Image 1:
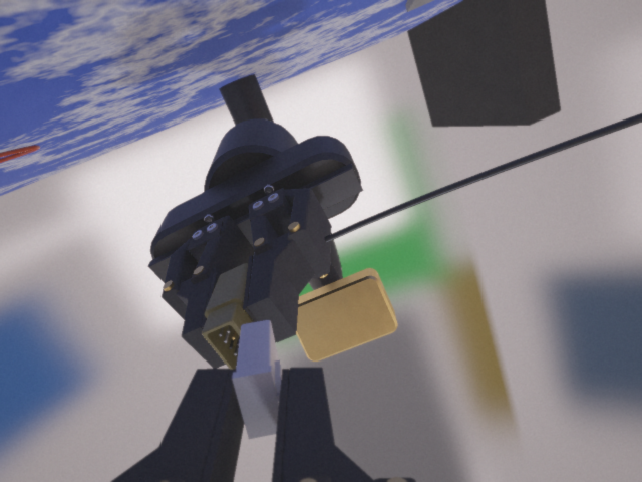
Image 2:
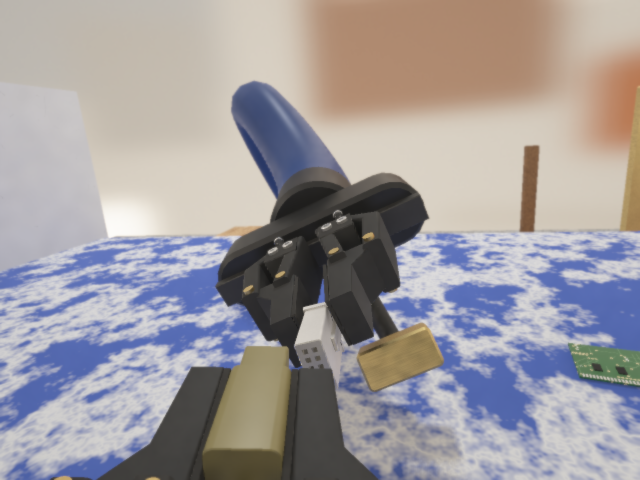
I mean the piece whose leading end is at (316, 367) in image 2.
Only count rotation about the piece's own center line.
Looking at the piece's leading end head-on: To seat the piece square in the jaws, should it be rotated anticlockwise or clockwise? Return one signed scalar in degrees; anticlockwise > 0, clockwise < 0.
+7

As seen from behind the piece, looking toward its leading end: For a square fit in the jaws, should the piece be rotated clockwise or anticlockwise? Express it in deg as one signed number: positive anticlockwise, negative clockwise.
-7

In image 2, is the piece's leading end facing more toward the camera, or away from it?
toward

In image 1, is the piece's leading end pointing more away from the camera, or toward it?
away

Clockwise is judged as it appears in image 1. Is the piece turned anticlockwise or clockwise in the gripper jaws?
anticlockwise

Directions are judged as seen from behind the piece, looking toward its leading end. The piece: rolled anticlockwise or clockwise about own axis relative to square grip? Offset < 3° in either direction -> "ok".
anticlockwise
